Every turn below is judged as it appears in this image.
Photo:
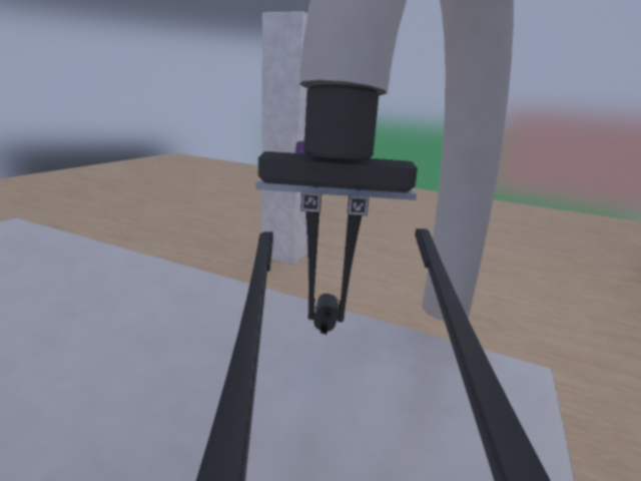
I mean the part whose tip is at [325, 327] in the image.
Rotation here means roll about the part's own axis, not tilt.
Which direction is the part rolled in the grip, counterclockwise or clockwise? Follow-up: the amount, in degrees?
10.9° clockwise

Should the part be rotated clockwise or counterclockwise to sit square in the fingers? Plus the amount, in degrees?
10.9° counterclockwise
